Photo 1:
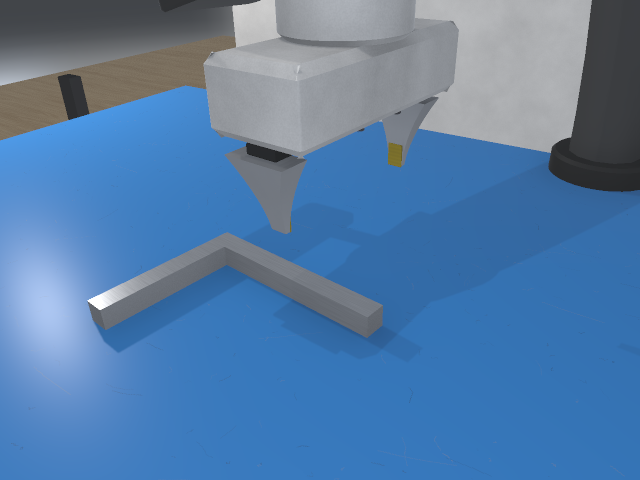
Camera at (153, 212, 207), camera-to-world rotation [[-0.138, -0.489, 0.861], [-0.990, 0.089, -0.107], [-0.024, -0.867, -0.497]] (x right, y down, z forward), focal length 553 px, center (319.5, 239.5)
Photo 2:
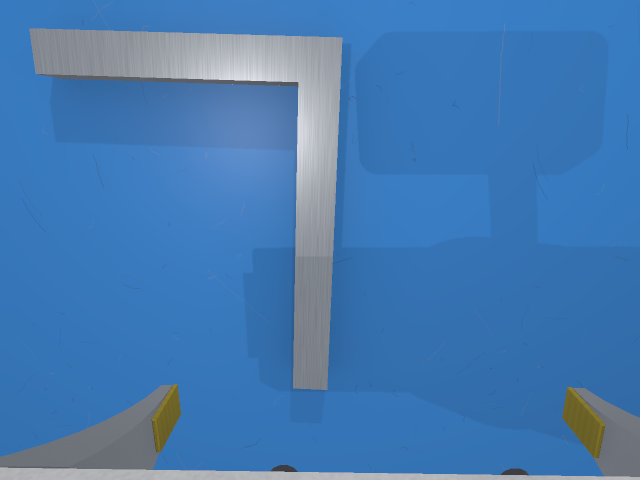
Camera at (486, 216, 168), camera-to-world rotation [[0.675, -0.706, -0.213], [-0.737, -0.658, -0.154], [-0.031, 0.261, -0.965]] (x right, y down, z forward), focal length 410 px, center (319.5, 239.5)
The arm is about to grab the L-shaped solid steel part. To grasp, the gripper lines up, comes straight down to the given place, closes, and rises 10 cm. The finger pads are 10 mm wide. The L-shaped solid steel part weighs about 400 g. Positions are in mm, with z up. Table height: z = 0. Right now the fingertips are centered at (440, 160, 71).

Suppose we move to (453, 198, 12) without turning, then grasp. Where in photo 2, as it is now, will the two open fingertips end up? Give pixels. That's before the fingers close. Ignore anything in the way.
(178, 225) and (446, 223)

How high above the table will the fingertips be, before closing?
12 mm

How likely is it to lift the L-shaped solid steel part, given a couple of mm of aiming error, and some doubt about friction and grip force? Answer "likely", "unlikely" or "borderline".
borderline

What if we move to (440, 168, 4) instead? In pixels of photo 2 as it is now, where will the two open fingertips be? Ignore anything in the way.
(220, 289) and (466, 289)

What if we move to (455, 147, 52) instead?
(262, 356) and (599, 357)
